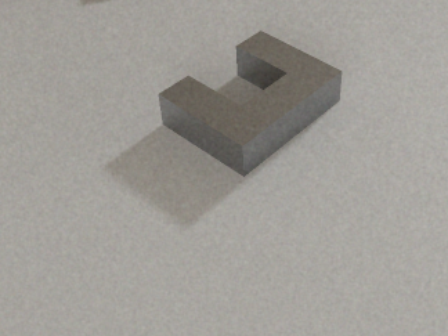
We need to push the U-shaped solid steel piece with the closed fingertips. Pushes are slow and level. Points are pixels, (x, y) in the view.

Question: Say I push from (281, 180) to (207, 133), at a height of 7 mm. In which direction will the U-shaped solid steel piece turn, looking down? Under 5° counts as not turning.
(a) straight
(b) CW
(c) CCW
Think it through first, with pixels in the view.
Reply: In the view, it goes mostly left.
The center of mass is at (259, 101). Projected to the push's height, it's at (259, 107).
The push's line passes below the center of mass.
Pushing left, below the center of mass, turns it clockwise.
Answer: b
